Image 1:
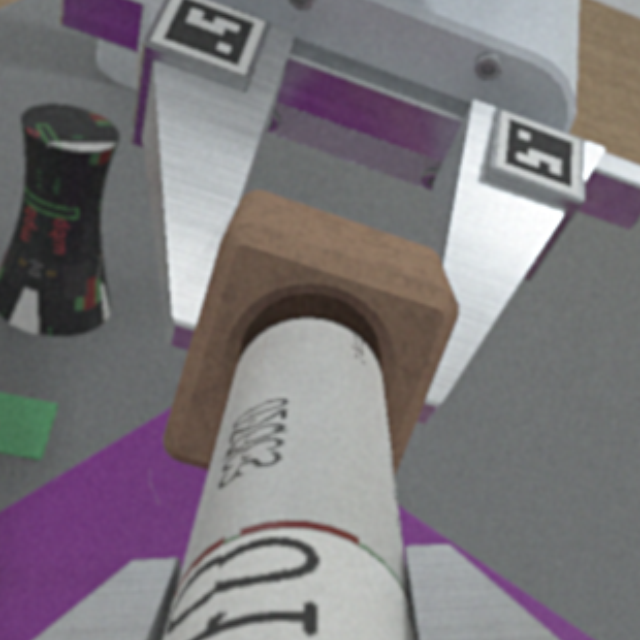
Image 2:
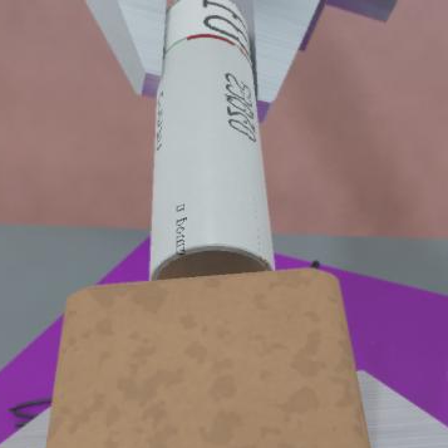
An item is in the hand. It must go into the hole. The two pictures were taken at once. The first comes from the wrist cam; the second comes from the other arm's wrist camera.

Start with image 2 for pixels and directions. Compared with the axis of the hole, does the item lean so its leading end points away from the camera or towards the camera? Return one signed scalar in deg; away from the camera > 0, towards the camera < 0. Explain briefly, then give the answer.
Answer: Leading end at x=213, y=286
50 mm back along its center line: x=205, y=78
If it were straight, that would be at x=205, y=78
The difference has a component of 0.0 px towards the camera
At about 4.58 px/mm, that's 0.0 / 4.58 = 0.0 mm
Its back end leans asin(0.0 / 50) = 0° that way
Answer: 0
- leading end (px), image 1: x=308, y=388
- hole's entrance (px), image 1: x=310, y=366
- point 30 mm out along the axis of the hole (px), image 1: x=303, y=469
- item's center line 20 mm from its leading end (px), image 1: x=303, y=459
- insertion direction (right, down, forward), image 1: [-0.04, -0.39, 0.92]
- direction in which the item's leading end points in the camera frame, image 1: [-0.04, -0.39, 0.92]
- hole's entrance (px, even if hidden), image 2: x=214, y=332
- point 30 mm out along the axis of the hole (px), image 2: x=209, y=178
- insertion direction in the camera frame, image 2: [0.05, 0.82, -0.57]
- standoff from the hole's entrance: 7.7 mm
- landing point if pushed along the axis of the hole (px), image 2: x=214, y=332
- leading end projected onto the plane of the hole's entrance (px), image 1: x=310, y=366
